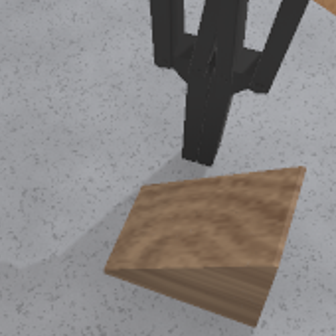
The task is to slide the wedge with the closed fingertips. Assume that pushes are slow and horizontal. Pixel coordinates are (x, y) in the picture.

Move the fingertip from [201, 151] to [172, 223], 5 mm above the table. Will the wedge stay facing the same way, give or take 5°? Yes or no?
No
